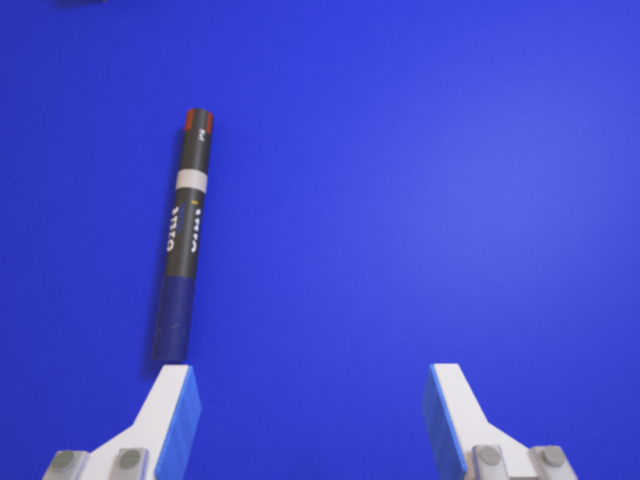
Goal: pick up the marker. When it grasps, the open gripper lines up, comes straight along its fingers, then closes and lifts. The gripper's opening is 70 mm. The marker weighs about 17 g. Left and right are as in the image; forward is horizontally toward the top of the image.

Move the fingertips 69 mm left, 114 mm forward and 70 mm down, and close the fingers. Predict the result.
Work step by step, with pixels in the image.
Open fingertips: (125, 167) and (252, 167)
Their height above the table: 15 mm
Way in: clear.
The fingers overlap it by 14 mm from their tips.
Width at the pads: 15 mm
Once gripped, the pads press on it head-on.
Weight: about 17 g
Center of mass: (186, 226)
The pads can hold that.
Answer: It's held firmly, and lifts cleanly.

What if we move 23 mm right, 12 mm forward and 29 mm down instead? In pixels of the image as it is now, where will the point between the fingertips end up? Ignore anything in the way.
(372, 352)

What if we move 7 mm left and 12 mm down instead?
(291, 386)

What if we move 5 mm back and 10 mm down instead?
(311, 403)

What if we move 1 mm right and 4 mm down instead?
(316, 386)
